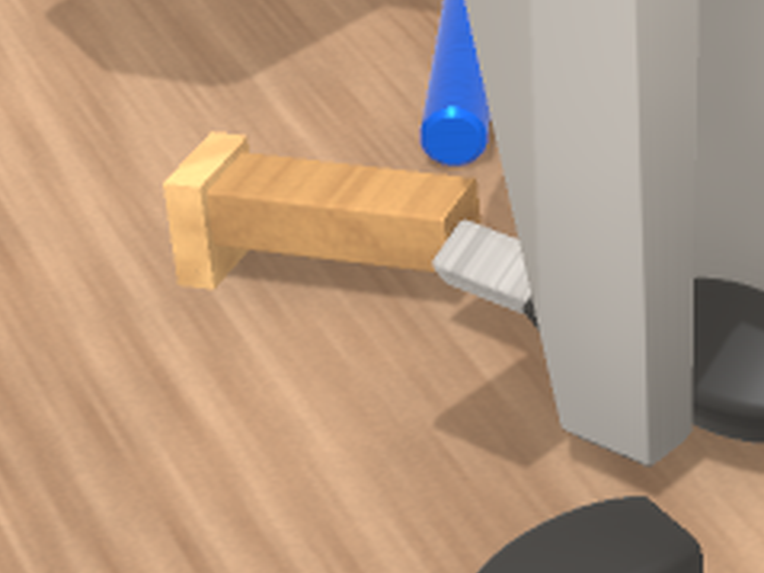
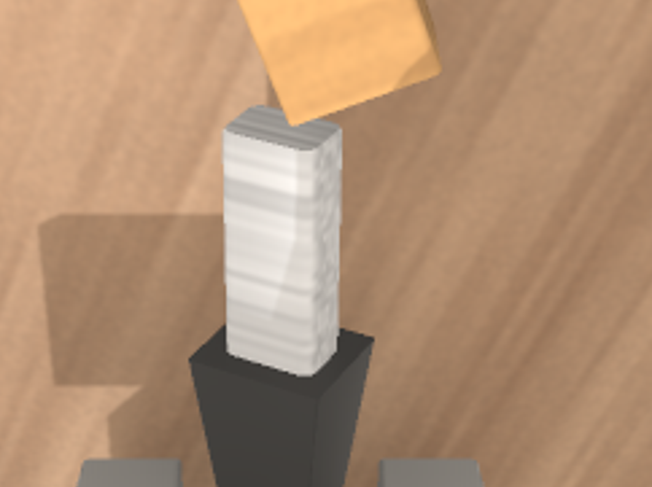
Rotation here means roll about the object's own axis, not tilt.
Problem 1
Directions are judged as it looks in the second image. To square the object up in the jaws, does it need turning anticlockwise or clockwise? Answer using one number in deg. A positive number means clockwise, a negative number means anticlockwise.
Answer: -28.7

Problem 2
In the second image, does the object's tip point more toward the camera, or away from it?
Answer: Toward

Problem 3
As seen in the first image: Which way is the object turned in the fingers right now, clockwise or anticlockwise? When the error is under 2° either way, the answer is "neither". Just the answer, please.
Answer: Anticlockwise

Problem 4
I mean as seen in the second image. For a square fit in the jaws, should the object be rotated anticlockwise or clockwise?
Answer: Anticlockwise

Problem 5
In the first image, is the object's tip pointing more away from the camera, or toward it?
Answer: Away

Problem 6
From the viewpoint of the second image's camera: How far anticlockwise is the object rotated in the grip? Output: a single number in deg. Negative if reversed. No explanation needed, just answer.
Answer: -28.7
